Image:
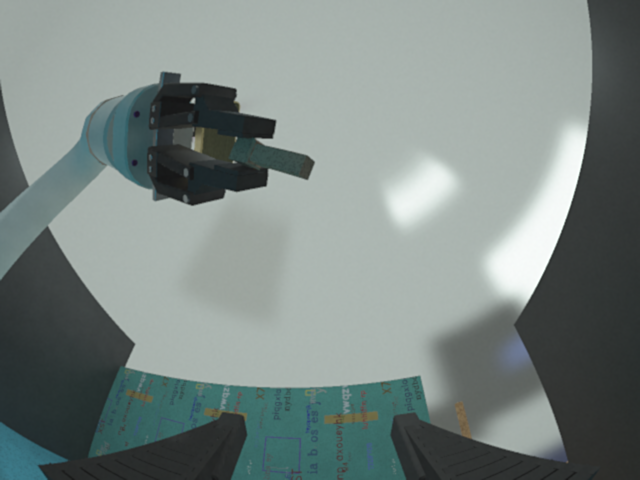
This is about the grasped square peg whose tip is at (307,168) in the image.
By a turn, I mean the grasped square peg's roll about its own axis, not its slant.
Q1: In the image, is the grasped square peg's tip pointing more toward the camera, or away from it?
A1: Toward
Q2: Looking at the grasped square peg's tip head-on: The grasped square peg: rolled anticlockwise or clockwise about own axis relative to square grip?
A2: Clockwise
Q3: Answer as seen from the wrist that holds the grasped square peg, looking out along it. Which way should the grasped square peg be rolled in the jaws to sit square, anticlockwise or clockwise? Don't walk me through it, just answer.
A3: Clockwise
